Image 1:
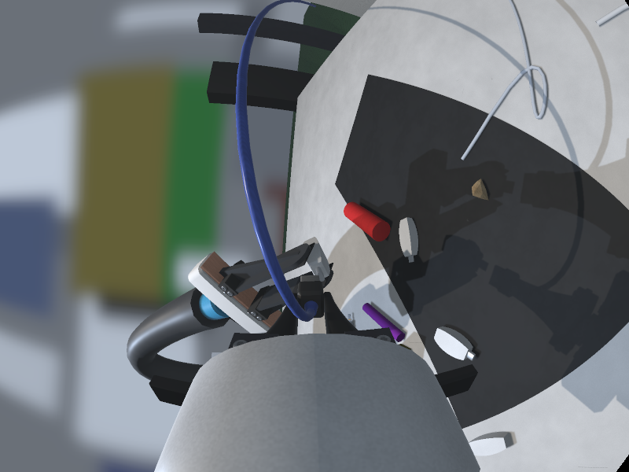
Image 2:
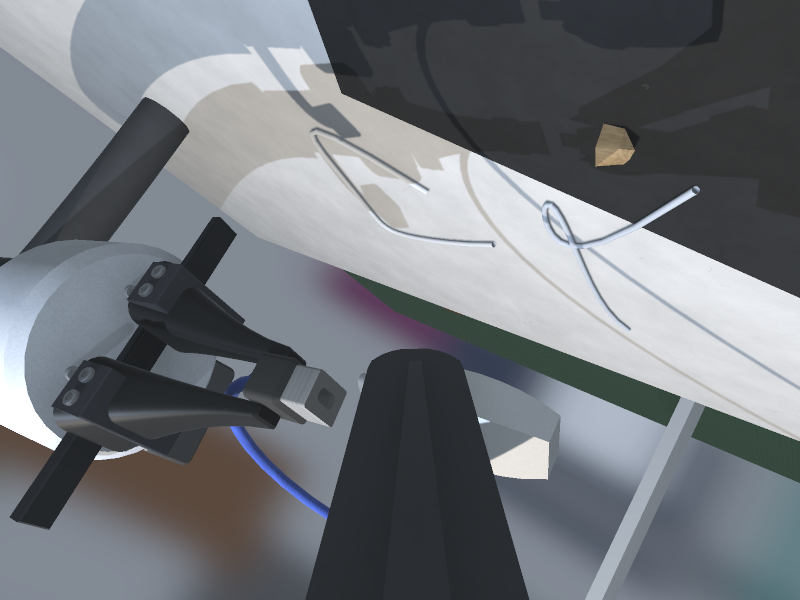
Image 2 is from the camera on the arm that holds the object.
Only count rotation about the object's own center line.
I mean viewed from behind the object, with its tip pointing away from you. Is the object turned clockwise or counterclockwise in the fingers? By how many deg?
counterclockwise, 15°
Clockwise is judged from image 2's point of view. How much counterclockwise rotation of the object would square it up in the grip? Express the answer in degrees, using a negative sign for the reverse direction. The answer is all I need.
-15
